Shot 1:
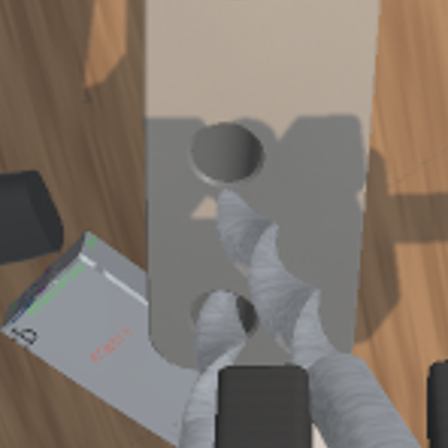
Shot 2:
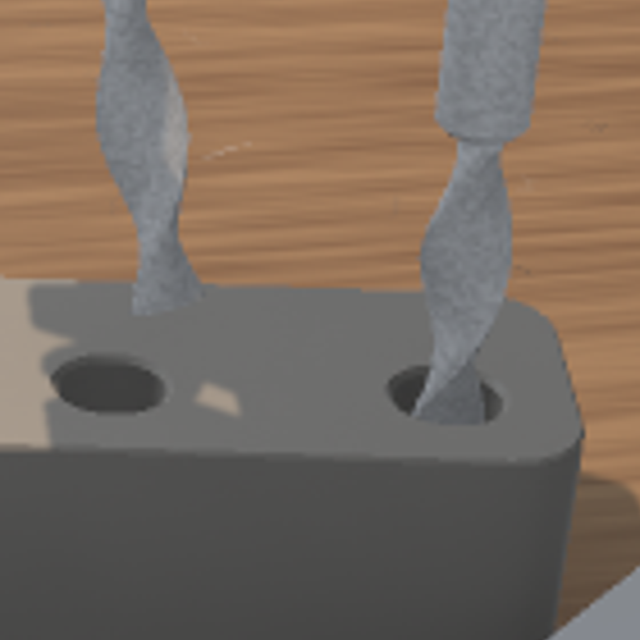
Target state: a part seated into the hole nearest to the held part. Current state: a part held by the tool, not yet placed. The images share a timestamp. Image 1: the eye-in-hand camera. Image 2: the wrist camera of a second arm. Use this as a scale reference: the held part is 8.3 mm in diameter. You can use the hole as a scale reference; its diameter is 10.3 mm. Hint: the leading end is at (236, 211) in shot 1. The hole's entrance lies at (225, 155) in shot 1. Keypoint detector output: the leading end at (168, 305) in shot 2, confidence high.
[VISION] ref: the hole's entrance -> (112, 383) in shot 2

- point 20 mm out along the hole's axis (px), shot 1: (214, 233)
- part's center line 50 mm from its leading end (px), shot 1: (335, 384)
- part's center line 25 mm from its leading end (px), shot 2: (129, 36)
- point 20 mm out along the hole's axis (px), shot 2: (122, 188)
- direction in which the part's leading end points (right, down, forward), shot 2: [0.16, 0.95, 0.27]
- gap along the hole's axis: 7 mm
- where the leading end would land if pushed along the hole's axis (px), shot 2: (164, 373)
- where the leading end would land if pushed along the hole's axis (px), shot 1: (239, 184)
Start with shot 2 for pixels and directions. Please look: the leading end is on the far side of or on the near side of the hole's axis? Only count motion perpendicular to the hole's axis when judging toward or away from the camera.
far side
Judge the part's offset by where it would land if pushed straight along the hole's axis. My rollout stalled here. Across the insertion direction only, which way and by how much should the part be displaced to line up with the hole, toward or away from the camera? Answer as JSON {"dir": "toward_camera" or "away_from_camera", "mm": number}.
{"dir": "toward_camera", "mm": 2}
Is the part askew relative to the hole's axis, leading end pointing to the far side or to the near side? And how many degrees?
near side, 16.0°
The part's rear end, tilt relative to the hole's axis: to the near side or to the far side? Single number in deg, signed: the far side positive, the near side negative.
16.0
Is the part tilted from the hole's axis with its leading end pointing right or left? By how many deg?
right, 11.5°
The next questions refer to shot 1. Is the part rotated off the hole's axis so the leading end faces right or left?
left
